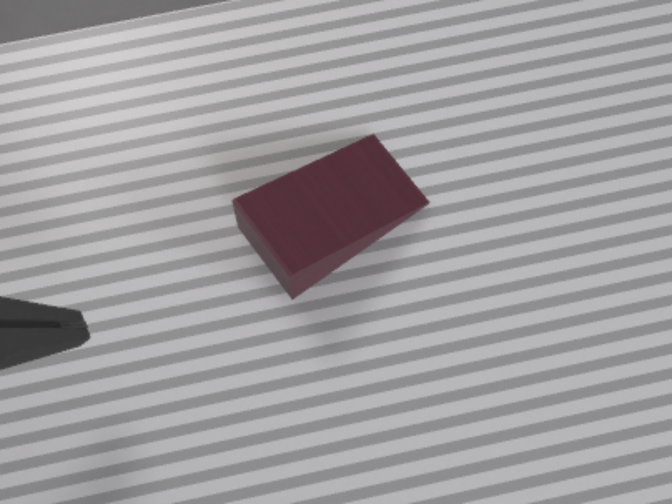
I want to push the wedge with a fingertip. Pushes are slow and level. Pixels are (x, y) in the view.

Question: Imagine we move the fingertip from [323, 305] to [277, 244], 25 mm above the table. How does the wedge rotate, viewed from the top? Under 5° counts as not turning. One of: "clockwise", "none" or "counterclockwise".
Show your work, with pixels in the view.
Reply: In the view, it goes mostly up.
The center of mass is at [313, 220]. Projected to the push's height, it's at [313, 213].
The push's line passes left of the center of mass.
Pushing up, left of the center of mass, turns it clockwise.
Answer: clockwise
